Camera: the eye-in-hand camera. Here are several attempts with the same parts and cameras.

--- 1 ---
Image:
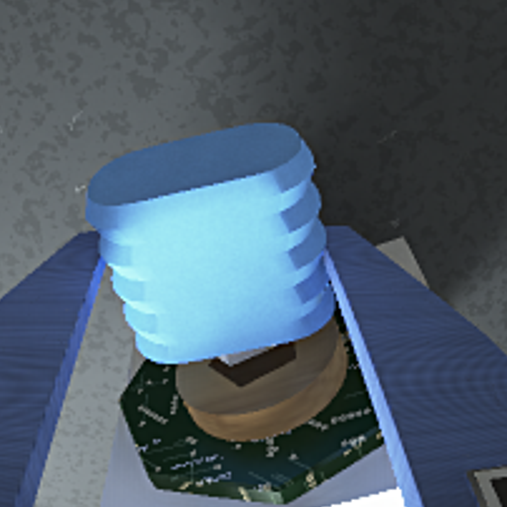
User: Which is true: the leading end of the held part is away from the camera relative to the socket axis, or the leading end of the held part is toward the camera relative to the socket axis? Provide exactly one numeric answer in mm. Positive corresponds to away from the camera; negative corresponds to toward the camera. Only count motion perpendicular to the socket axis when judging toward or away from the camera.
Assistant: 3.4
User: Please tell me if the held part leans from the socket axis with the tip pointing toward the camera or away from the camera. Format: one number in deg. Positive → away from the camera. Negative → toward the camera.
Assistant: 7
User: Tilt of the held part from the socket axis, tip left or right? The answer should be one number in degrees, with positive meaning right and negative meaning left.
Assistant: -7
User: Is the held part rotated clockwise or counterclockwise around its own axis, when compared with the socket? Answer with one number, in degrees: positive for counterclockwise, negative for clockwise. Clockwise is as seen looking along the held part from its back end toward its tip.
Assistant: 2
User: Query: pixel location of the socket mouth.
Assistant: [254, 351]

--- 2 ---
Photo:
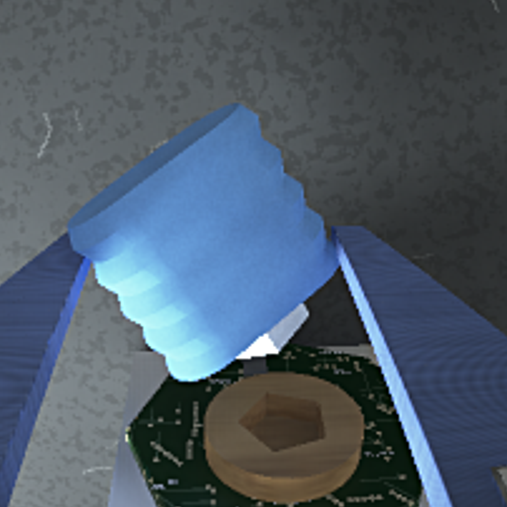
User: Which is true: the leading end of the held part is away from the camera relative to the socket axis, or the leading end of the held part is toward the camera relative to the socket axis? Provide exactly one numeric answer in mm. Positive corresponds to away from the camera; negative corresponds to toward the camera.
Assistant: -0.8
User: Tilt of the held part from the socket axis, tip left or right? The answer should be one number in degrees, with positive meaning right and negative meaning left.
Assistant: 32
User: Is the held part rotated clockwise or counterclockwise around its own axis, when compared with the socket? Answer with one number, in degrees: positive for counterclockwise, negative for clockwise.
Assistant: 24
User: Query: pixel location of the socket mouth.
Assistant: [284, 420]

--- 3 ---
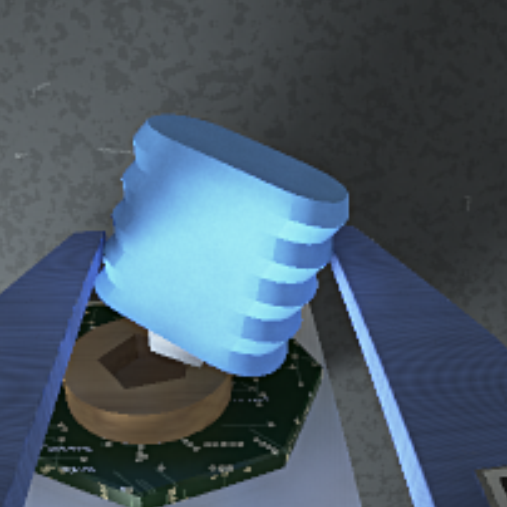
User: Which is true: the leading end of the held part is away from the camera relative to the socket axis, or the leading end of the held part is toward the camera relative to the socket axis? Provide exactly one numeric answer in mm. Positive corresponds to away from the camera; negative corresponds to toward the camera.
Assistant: -1.5
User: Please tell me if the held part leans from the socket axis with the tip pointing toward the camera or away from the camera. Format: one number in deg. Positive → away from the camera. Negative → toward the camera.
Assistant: 2
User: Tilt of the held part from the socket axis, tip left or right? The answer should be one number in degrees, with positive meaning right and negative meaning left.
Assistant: -19
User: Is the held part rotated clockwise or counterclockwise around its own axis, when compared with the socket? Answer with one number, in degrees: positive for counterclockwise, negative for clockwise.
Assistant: -26
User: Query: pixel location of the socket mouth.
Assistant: [146, 359]

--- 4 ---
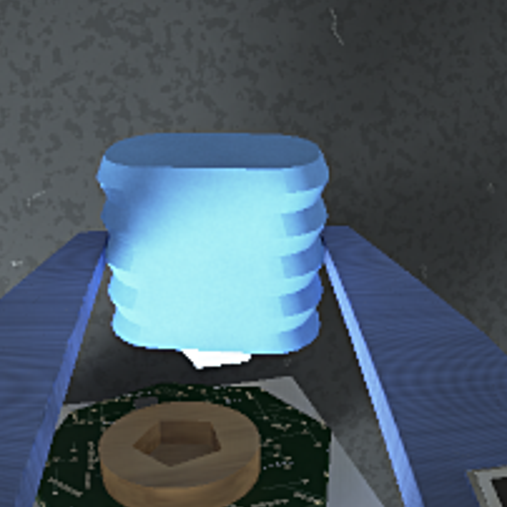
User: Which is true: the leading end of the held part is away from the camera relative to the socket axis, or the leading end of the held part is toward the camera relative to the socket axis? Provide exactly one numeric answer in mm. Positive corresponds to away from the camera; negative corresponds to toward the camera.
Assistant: -1.4
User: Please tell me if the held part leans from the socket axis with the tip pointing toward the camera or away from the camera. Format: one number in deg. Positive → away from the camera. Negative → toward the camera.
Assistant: 10
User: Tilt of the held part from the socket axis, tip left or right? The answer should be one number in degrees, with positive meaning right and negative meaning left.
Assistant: -1
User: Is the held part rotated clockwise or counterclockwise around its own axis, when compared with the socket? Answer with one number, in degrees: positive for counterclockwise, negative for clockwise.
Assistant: -19
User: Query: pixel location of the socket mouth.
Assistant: [178, 440]

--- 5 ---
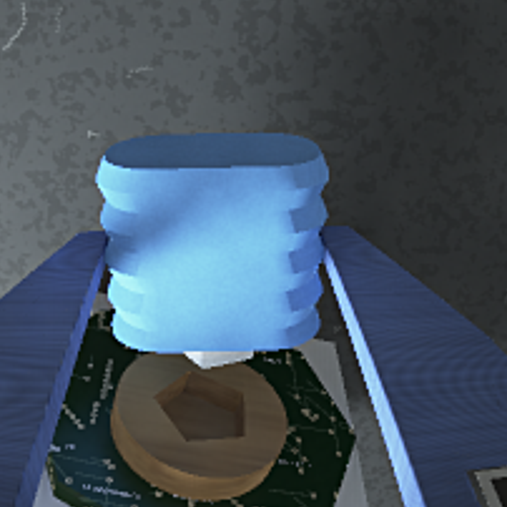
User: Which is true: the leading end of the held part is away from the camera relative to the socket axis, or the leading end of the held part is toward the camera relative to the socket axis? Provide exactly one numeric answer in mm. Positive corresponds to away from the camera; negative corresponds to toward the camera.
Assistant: 10.1
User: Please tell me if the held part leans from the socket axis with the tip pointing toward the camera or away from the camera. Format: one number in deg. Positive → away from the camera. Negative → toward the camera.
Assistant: -3
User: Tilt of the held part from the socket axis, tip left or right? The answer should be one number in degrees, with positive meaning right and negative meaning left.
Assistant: 17
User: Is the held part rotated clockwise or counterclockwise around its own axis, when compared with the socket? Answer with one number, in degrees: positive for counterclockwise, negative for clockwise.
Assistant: 0
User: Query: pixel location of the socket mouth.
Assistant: [204, 406]

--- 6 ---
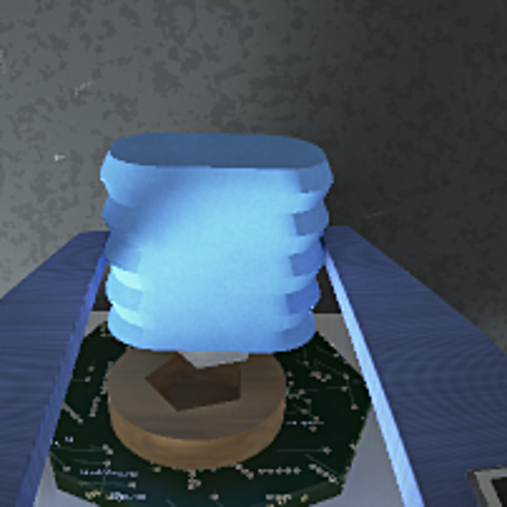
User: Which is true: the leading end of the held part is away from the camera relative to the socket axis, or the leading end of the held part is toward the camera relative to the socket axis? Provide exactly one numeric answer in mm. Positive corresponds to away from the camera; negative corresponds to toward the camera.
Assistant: 7.1
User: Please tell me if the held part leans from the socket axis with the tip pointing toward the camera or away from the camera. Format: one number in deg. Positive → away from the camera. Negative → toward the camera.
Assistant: 0
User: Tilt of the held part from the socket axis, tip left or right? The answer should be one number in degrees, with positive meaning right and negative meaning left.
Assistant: -2
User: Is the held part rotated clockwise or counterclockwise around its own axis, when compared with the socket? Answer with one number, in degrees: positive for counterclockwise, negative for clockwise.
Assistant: 1
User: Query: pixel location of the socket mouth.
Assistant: [196, 379]

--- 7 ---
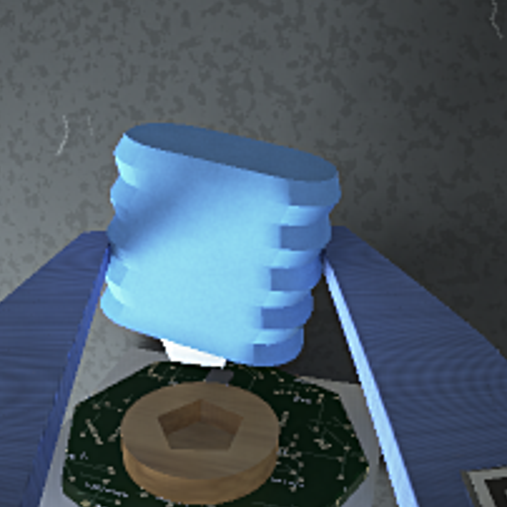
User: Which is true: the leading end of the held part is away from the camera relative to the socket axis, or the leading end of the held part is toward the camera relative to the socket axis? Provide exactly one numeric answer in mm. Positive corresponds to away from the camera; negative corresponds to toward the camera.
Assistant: -2.6
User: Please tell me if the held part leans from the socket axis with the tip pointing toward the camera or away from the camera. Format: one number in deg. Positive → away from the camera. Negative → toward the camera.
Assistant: 3
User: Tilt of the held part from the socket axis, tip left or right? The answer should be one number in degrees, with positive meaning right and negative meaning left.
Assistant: -9
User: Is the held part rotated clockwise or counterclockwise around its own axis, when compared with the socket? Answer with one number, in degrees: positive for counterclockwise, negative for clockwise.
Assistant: 1
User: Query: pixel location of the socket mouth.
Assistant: [200, 425]
